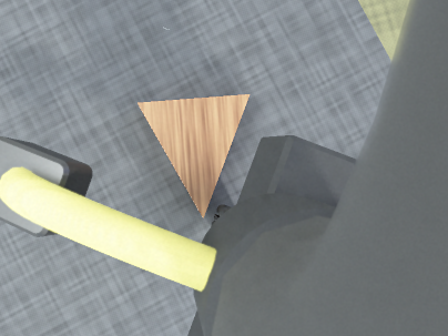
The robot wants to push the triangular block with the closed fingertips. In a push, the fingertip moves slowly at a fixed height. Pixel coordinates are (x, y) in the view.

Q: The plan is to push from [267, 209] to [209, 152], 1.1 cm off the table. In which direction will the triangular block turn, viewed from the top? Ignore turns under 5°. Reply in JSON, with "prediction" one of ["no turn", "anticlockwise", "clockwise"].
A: {"prediction": "no turn"}
